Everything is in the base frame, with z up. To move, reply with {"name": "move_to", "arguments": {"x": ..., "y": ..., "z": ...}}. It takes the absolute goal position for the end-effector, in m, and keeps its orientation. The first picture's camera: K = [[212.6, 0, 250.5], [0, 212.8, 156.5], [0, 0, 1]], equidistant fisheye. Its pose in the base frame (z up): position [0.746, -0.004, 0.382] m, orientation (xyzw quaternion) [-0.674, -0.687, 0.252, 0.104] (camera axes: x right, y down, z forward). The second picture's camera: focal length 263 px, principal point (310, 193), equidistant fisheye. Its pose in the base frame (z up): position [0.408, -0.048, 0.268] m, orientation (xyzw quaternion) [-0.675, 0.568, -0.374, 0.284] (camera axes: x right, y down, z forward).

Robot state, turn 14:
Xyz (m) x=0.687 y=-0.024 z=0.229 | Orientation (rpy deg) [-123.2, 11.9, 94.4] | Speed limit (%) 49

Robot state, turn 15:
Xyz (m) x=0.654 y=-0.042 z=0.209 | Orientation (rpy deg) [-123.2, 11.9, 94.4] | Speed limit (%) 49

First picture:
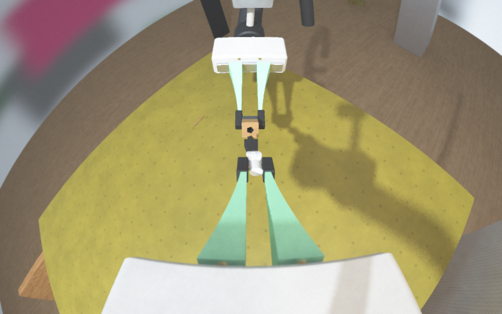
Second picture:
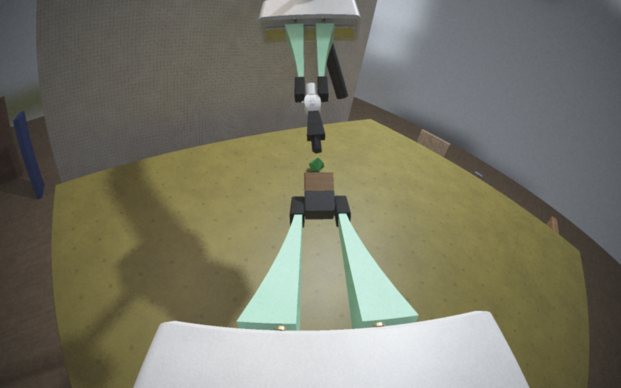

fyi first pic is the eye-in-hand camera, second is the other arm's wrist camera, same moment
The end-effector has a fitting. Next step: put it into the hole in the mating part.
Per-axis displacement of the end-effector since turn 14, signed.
x=-0.033 y=-0.018 z=-0.020

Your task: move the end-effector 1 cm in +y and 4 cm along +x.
{"name": "move_to", "arguments": {"x": 0.694, "y": -0.032, "z": 0.209}}
